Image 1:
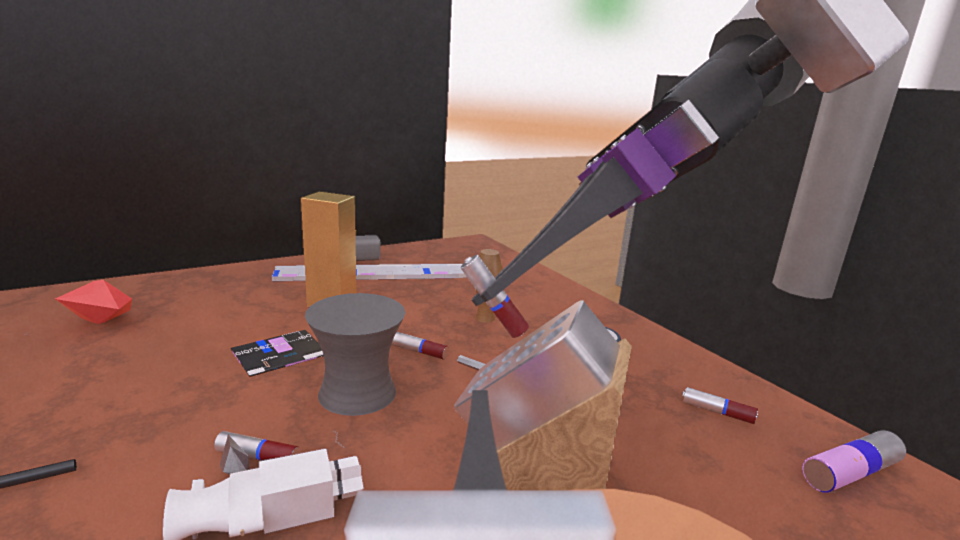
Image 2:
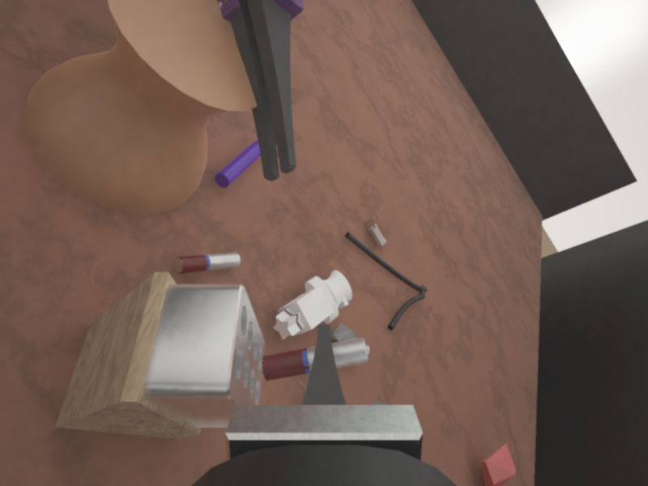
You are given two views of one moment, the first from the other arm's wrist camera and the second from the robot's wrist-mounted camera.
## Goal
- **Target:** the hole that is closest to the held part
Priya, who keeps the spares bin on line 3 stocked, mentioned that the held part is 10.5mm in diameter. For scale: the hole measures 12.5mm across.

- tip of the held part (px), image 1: [520, 331]
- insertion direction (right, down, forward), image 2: [-1.00, 0.00, 0.00]
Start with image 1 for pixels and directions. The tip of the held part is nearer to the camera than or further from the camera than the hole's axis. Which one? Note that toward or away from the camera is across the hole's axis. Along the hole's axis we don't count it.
nearer
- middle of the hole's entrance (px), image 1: [534, 338]
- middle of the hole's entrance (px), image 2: [246, 372]
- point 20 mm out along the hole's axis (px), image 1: [509, 307]
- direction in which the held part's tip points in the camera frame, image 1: [0.58, 0.79, 0.21]
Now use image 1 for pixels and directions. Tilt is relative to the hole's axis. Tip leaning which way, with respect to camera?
Away from the camera.
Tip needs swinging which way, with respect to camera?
Toward the camera.
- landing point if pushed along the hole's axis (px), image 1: [529, 342]
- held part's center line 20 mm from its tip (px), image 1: [497, 300]
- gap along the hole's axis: 7.1 mm
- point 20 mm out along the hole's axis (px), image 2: [294, 372]
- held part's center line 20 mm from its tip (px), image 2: [310, 359]
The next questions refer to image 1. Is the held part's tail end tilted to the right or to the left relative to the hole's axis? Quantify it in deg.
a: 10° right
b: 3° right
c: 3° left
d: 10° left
b
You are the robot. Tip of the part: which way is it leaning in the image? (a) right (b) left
b
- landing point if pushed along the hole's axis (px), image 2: [247, 368]
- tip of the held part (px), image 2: [264, 368]
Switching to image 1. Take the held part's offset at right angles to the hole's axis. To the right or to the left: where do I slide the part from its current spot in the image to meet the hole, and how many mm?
To the right, 3.2 mm
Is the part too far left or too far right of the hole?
left
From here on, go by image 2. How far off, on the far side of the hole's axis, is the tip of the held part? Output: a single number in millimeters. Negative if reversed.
+2.9
